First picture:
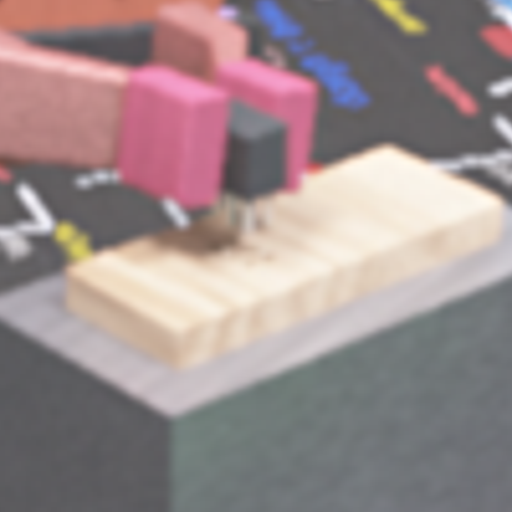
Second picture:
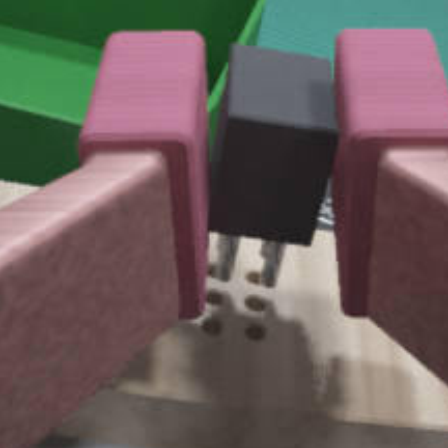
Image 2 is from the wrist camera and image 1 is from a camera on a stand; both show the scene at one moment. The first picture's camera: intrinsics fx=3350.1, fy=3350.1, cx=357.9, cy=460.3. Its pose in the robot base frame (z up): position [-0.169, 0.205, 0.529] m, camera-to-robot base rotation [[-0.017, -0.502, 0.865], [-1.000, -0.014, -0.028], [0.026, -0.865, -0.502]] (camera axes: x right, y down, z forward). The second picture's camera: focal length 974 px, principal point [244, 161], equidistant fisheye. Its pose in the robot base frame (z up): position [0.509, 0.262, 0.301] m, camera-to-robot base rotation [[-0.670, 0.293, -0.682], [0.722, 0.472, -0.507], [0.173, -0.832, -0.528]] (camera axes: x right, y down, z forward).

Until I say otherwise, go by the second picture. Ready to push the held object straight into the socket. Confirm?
Yes. It's lined up and straight, so push it straight in.
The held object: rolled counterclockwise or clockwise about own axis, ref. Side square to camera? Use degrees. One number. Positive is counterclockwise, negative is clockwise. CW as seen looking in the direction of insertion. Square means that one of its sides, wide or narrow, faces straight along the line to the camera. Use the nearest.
7
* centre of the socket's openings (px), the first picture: [240, 251]
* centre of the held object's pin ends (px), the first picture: [240, 218]
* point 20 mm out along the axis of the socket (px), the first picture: [241, 161]
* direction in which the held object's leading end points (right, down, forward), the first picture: [-0.03, 0.86, 0.50]
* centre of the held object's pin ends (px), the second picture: [246, 251]
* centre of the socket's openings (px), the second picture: [234, 300]
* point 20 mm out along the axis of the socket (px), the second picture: [265, 161]
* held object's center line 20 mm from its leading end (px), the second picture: [279, 101]
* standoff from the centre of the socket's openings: 7 mm
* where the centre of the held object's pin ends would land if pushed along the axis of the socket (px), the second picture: [235, 299]
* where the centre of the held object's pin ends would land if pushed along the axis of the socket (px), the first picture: [240, 252]
